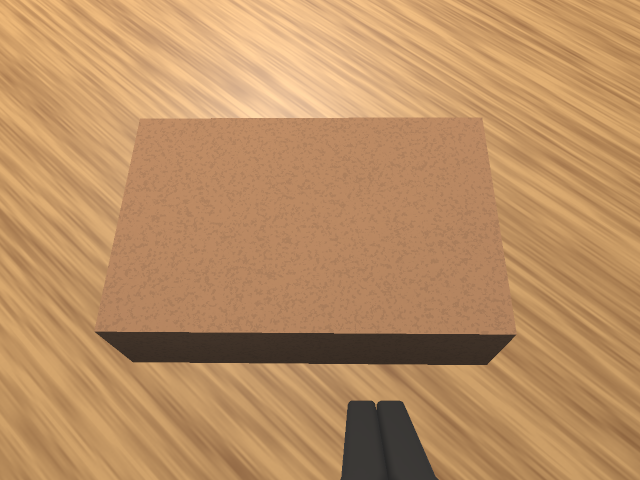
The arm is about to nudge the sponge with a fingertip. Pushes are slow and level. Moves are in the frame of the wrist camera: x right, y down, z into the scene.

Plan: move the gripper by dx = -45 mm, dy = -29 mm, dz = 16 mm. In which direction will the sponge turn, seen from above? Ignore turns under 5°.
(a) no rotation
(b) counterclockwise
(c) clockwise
c

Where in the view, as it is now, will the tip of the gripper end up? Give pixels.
[201, 307]
